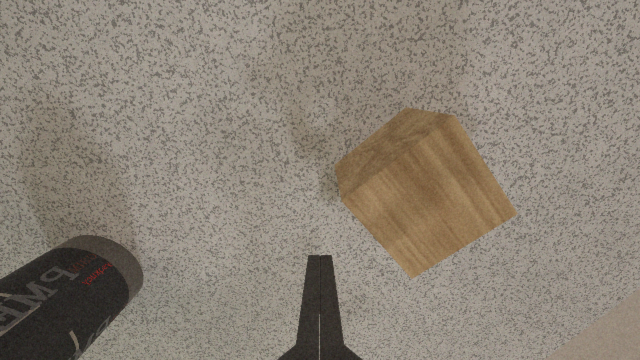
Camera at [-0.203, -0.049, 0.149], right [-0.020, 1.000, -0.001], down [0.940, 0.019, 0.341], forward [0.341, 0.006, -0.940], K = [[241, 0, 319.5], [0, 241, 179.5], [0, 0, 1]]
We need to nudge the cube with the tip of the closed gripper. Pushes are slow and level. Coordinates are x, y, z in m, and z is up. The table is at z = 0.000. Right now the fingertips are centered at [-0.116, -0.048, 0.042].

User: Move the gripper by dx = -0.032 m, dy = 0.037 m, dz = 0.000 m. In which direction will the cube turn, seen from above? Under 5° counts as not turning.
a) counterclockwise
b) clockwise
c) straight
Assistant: c

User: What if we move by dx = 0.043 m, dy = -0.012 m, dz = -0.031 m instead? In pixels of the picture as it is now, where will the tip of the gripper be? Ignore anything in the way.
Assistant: [301, 283]
